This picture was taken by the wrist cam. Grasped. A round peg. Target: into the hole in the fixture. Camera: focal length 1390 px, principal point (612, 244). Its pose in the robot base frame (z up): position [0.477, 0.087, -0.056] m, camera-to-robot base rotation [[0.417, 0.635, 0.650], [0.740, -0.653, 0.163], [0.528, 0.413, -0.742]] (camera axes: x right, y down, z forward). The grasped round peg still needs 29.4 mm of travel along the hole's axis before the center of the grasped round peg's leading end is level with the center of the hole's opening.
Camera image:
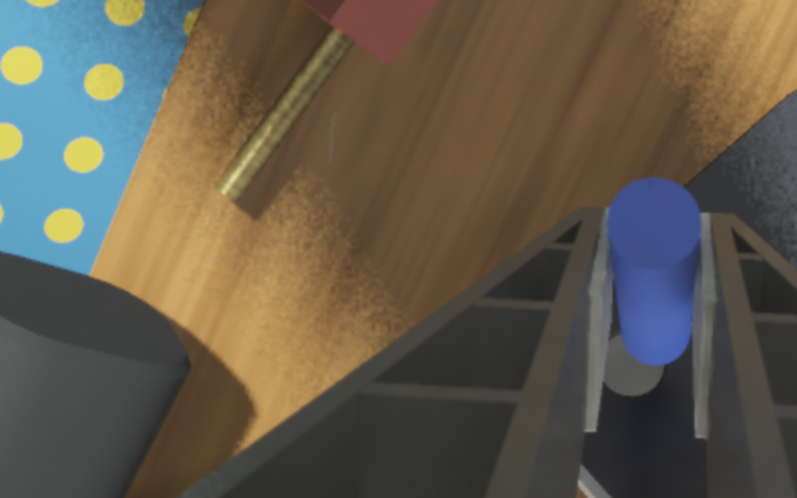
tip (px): (655, 331)
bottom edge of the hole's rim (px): (631, 395)
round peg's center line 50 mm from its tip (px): (654, 254)
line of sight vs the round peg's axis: 11°
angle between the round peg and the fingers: 31°
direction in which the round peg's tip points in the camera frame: [0.03, 0.26, 0.97]
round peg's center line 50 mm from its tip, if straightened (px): (661, 254)
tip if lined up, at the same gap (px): (630, 331)

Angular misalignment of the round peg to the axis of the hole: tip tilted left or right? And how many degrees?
right, 1°

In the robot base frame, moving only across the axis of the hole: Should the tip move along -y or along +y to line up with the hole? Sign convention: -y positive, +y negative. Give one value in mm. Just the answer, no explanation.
3.0

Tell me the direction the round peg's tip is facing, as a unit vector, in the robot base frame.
[0.81, 0.01, -0.59]

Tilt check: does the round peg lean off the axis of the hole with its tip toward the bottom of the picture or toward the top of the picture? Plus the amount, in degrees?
0°
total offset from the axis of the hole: 4.1 mm
